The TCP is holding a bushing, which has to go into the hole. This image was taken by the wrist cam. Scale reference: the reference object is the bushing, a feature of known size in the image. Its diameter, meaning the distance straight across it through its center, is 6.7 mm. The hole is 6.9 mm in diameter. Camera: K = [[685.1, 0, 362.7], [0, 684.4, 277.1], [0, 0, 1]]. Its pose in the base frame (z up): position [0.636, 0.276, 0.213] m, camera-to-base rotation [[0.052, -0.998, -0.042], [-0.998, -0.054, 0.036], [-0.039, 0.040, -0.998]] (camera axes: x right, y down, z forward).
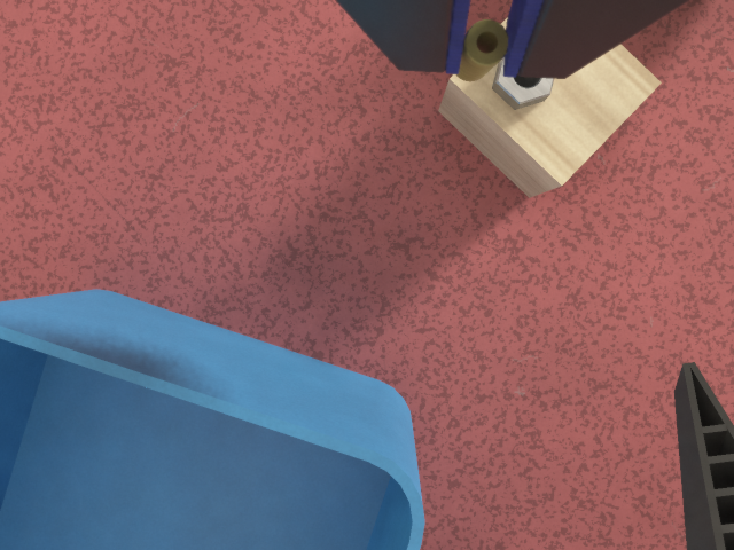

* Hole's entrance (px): (527, 72)
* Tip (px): (470, 61)
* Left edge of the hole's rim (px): (512, 72)
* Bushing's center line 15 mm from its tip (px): (487, 42)
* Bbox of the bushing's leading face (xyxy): [451, 41, 490, 81]
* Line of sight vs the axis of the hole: 18°
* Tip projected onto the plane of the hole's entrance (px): (447, 115)

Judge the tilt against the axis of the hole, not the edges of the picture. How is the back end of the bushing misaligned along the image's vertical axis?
Tilted down

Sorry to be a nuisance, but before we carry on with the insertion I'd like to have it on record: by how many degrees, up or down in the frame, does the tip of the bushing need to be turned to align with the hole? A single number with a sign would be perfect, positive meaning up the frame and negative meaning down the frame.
-5°

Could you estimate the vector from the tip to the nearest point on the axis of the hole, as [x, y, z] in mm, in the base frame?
[11.0, -18.3, 0.0]

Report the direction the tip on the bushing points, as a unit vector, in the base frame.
[0.08, 0.05, -1.00]

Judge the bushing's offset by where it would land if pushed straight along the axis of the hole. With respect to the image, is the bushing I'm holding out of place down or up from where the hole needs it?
down

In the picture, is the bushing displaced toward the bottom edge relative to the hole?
Yes

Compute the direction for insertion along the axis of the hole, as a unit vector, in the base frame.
[0.00, 0.00, -1.00]

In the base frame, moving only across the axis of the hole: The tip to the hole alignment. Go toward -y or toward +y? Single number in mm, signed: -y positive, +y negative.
18

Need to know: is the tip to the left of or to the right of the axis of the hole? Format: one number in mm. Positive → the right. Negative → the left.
-19

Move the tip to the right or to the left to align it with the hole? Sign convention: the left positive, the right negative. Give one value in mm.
-19

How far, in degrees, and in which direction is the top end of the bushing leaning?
3° to the right

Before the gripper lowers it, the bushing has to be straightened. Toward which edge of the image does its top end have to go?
Left
